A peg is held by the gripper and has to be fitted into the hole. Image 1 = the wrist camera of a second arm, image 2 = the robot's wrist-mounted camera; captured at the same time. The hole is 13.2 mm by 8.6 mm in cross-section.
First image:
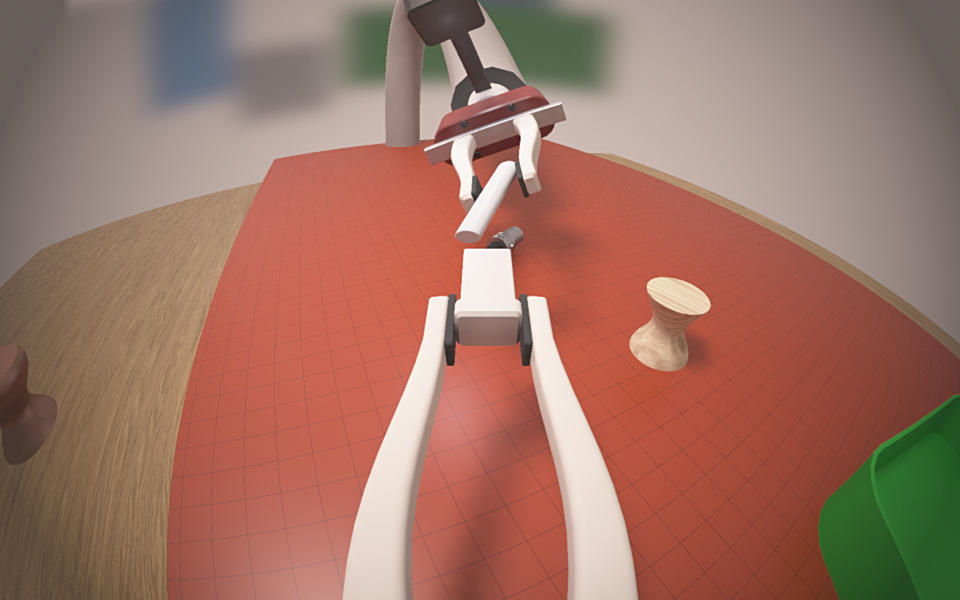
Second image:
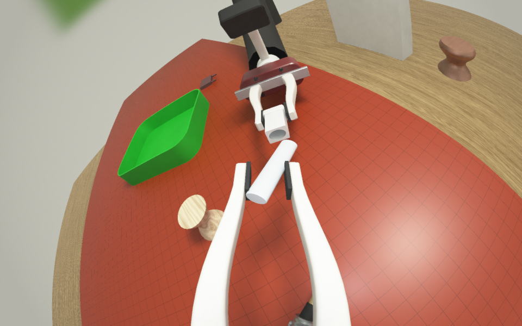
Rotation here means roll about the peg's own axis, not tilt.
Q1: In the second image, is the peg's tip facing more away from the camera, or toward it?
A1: Away
